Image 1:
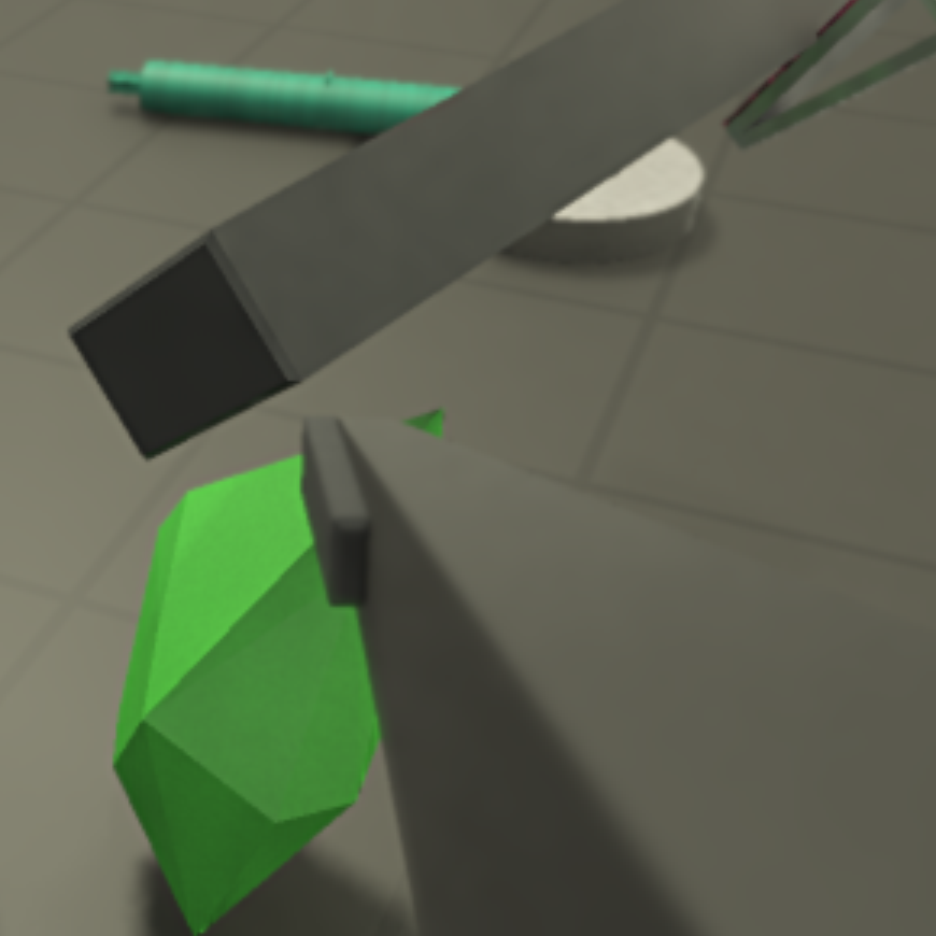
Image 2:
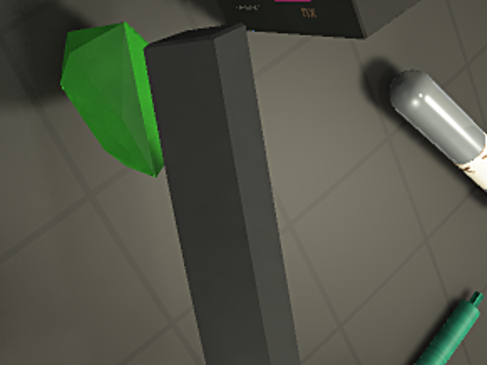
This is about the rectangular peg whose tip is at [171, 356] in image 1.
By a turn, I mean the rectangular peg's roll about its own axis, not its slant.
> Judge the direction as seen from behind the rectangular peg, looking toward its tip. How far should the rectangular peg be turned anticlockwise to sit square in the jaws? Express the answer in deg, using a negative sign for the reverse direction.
-12

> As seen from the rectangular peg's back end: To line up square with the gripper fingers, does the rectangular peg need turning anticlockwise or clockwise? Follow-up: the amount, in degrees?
Clockwise, 12 degrees
